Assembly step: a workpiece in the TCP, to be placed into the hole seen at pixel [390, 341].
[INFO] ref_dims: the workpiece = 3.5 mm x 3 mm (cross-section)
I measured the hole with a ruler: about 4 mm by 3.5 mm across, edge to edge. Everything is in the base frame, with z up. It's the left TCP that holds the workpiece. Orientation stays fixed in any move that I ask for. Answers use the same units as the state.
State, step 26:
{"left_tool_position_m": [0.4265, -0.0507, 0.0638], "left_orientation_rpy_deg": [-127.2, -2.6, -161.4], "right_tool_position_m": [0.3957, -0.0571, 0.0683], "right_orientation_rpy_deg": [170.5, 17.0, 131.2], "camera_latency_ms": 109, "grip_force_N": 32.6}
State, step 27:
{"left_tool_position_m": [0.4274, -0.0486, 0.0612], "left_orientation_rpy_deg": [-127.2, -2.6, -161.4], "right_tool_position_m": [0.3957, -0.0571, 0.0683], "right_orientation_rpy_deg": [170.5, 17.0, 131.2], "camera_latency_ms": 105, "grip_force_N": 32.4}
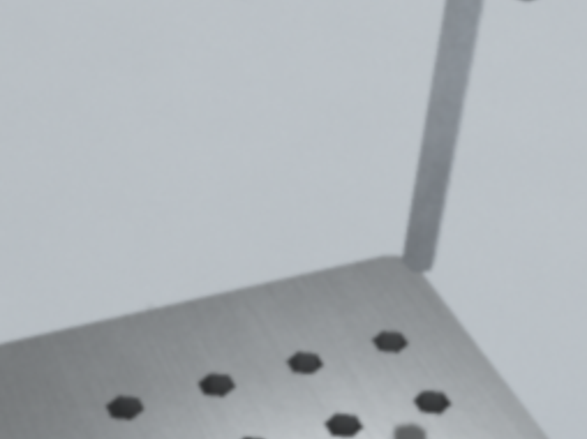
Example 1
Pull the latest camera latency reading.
105 ms
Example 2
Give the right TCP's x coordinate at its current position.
0.3957
